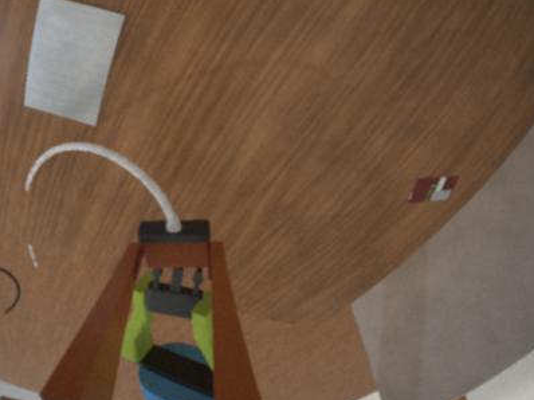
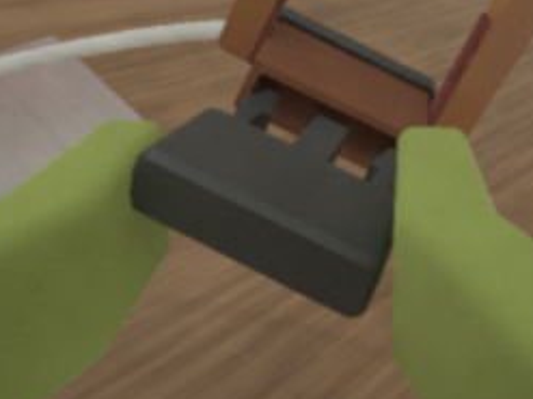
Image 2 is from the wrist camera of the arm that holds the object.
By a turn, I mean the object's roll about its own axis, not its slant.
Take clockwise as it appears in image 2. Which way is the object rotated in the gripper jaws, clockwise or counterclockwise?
Clockwise
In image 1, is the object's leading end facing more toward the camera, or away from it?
Toward
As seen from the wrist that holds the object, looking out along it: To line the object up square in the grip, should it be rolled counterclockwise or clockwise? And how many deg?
Counterclockwise, 22°
